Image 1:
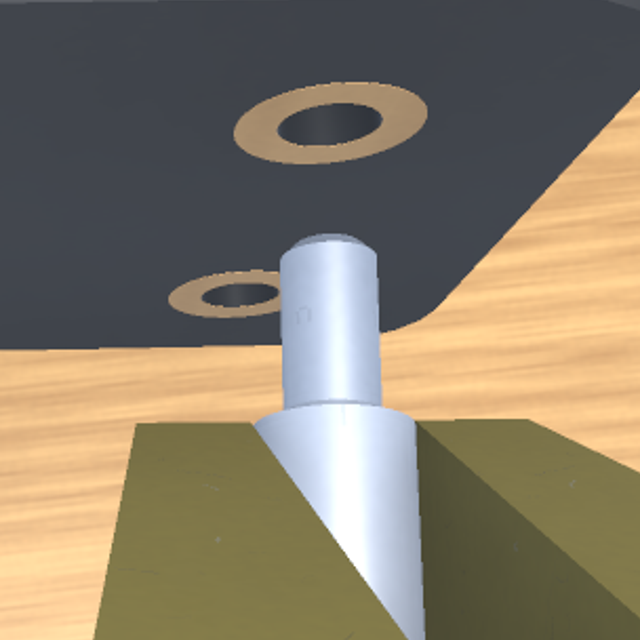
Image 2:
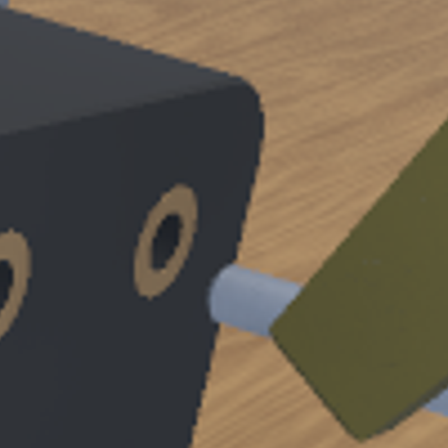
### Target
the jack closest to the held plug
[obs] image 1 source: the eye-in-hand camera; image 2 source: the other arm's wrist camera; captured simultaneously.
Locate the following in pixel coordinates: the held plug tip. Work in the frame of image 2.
(218,290)
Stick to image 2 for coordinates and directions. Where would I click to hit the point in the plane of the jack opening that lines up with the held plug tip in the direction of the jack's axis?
(159,270)
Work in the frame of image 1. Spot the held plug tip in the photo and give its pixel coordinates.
(327,246)
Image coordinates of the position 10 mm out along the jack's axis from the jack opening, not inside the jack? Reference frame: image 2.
(259,274)
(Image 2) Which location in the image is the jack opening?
(165,241)
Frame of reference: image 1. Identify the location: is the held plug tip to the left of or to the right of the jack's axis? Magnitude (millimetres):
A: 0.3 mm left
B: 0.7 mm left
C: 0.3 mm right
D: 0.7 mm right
B
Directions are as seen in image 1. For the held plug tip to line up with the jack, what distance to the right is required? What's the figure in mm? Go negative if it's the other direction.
0.7
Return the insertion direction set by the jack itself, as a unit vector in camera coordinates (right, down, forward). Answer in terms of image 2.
[-0.75, -0.35, 0.56]
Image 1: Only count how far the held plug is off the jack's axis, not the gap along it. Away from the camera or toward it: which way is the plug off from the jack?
away
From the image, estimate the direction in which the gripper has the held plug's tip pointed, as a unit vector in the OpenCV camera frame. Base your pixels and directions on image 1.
[0.03, -0.96, 0.28]
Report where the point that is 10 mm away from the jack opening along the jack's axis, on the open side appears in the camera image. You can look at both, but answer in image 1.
(343,290)
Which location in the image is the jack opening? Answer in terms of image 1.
(329,125)
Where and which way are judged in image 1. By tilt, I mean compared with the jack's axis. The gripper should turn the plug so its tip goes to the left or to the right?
So the tip goes to the left.
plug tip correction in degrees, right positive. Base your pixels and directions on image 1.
-2.6
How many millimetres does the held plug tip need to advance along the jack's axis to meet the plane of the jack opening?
6.4 mm
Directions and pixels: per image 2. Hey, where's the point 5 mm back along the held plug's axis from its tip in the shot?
(265,305)
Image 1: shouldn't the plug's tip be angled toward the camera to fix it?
yes
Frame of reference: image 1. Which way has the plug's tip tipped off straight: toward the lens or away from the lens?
Away from the lens, by 3.3°.
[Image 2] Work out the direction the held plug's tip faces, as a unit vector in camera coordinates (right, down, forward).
[-0.72, -0.32, 0.62]
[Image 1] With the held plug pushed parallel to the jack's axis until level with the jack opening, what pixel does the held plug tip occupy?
(319,145)
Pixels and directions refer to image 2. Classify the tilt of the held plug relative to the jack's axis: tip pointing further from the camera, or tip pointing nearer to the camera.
Further
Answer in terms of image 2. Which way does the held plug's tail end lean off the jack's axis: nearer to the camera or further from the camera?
Nearer
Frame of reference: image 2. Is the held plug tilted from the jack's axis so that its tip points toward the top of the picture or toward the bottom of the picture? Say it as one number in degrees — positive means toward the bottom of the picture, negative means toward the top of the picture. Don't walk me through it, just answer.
1.5
